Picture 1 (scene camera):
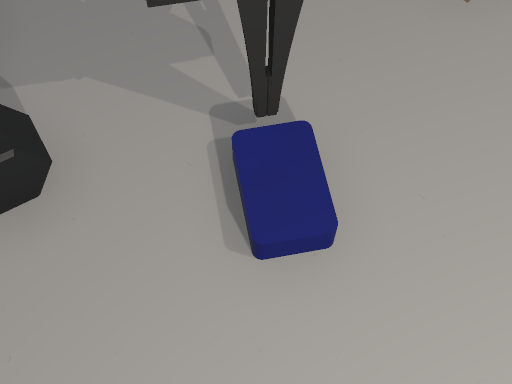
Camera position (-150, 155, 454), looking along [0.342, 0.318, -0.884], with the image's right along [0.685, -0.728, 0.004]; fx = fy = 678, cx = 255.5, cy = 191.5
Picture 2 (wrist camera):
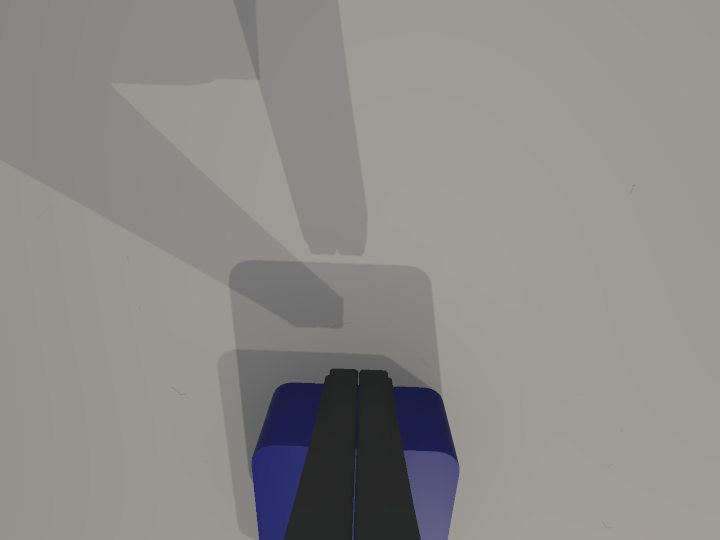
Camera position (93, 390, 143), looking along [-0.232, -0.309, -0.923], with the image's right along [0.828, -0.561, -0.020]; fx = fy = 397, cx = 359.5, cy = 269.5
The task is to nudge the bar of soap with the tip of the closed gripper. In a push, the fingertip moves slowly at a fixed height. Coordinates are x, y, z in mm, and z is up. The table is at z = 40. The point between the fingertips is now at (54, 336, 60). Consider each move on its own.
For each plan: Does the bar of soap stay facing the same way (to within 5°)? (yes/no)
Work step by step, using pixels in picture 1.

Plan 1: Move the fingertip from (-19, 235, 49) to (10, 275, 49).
Center of mass: (282, 188)
Path: (303, 279) to (287, 212)
The line of the push goes through the center of mass.
That leaves almost no lever to turn it.
Answer: yes

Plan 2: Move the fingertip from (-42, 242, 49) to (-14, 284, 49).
Center of mass: (282, 188)
Path: (269, 298) to (253, 226)
Looking along the push, its line passes 24 mm left of the center of mass.
Pushing on the left turns it clockwise.
Answer: no

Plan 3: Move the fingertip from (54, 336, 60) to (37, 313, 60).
Center of mass: (282, 188)
Path: (265, 110) to (273, 143)
The line of the push goes through the center of mass.
That leaves almost no lever to turn it.
Answer: yes

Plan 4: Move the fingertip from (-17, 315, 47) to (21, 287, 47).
Center of mass: (282, 188)
Path: (216, 202) to (284, 190)
Looking along the push, its line passes 1 mm left of the center of mass.
That leaves almost no lever to turn it.
Answer: yes

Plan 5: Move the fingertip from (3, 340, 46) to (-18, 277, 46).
Center of mass: (282, 188)
Path: (211, 161) to (256, 239)
Looking along the push, its line passes 32 mm right of the center of mass.
Pushing on the right turns it counterclockwise.
Answer: no

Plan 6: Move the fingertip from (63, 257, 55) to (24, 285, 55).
Center of mass: (282, 188)
Path: (359, 173) to (291, 184)
Looking along the push, its line passes 1 mm right of the center of mass.
That leaves almost no lever to turn it.
Answer: yes
